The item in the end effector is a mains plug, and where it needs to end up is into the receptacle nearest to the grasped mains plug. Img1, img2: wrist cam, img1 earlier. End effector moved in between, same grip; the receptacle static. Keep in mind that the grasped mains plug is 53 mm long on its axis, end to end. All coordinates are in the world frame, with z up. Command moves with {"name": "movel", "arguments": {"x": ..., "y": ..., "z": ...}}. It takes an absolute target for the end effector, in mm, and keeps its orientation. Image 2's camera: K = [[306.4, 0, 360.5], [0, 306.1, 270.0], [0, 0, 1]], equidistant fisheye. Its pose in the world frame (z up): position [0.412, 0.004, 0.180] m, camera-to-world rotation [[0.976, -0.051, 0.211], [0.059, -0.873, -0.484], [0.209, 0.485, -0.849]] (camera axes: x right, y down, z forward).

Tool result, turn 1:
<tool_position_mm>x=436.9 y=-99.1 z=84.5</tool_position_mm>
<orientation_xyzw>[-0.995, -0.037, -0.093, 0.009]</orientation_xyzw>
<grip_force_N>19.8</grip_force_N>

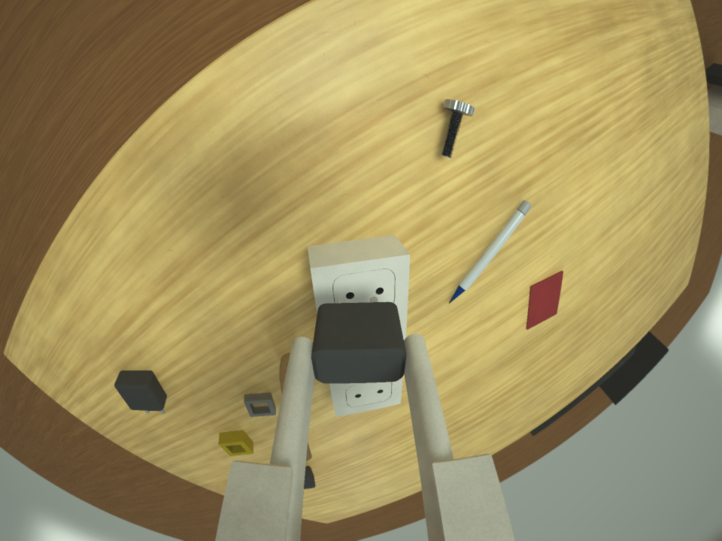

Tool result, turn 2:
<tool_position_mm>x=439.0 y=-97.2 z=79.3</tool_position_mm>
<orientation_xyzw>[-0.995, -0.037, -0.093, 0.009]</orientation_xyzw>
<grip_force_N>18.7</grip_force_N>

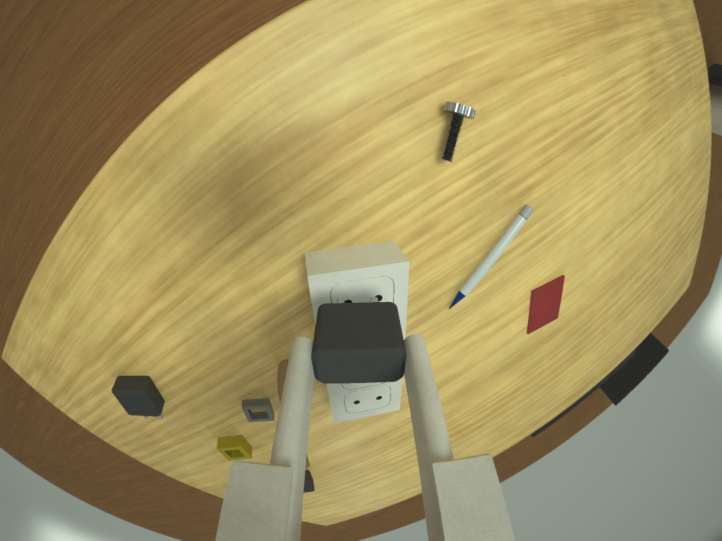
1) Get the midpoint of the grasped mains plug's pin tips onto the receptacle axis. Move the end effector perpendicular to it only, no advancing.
{"name": "movel", "arguments": {"x": 444.9, "y": -104.5, "z": 79.3}}
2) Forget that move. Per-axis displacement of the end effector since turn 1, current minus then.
x=2.1 y=1.9 z=-5.2
